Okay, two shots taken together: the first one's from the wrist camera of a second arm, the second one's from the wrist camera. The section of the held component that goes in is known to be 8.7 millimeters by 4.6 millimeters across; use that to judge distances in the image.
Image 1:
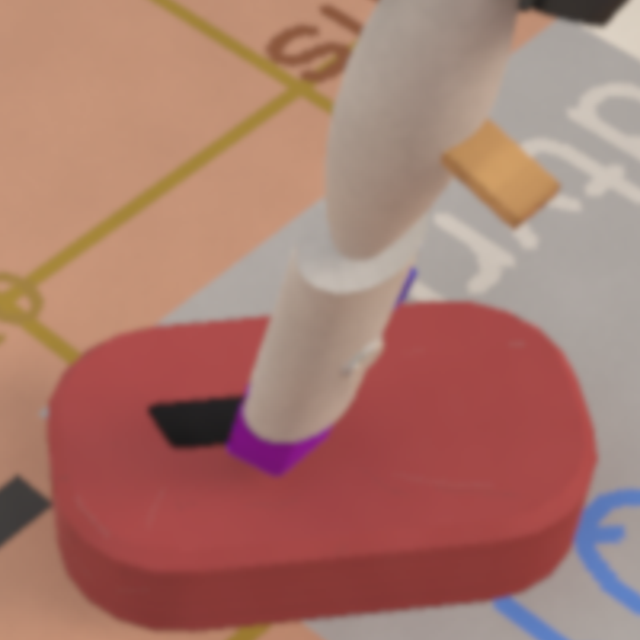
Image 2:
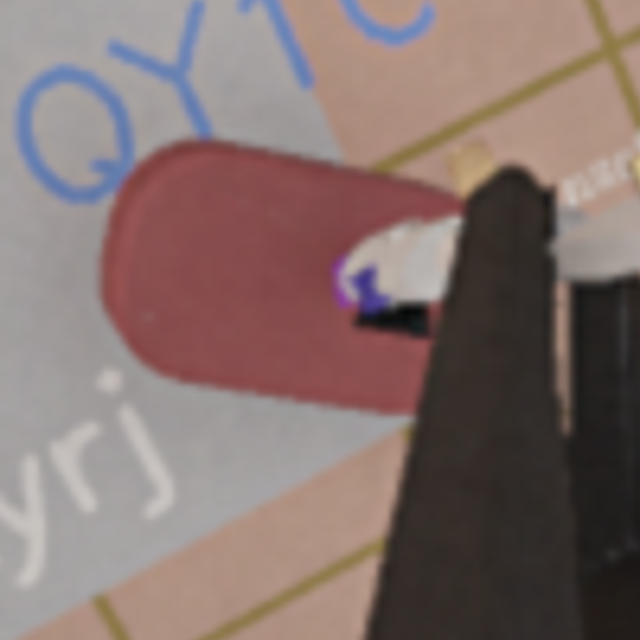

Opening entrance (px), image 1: [206, 422]
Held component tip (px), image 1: [283, 438]
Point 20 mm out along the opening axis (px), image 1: [211, 247]
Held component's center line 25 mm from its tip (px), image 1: [344, 280]
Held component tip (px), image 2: [365, 270]
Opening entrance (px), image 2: [396, 311]
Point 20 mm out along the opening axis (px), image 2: [458, 359]
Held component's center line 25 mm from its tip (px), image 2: [436, 259]
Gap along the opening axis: 2.5 mm
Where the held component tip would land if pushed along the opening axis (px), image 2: [358, 265]
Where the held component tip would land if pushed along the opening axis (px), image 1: [281, 457]
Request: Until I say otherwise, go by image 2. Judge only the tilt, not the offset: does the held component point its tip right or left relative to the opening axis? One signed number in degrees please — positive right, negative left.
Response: 0.5
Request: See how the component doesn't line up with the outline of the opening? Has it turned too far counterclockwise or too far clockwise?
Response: counterclockwise
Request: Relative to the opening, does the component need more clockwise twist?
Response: Yes.
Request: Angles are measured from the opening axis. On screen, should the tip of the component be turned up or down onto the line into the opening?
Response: up
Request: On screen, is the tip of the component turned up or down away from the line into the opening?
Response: down
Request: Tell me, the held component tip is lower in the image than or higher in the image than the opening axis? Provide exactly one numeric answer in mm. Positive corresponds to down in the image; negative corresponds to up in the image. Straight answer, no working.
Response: -5.6
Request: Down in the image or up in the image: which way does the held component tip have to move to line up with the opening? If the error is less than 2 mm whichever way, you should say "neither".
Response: Down
